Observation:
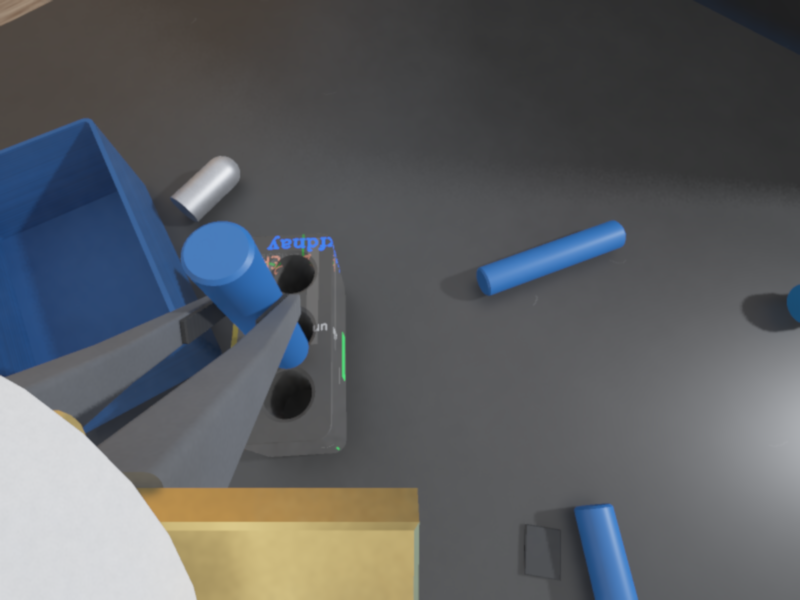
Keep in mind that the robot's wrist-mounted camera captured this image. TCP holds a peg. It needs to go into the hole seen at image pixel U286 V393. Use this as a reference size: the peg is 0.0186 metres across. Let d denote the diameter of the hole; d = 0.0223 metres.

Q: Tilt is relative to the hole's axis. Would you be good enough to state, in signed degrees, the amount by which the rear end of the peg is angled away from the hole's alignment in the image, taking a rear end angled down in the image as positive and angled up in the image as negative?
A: +3°
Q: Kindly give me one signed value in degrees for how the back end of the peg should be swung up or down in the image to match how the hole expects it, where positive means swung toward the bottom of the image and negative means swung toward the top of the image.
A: -3°
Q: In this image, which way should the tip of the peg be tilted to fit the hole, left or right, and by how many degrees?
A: Right, 2 degrees
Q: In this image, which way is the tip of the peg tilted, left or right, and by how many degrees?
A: Left, 2 degrees
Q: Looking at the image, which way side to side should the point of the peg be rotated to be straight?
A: Right
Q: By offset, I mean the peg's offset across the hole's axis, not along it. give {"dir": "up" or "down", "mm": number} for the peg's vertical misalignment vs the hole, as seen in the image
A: {"dir": "up", "mm": 19.1}
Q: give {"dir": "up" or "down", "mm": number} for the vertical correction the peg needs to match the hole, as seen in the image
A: {"dir": "down", "mm": 19.1}
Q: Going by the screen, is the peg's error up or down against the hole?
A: The error is up on the screen.
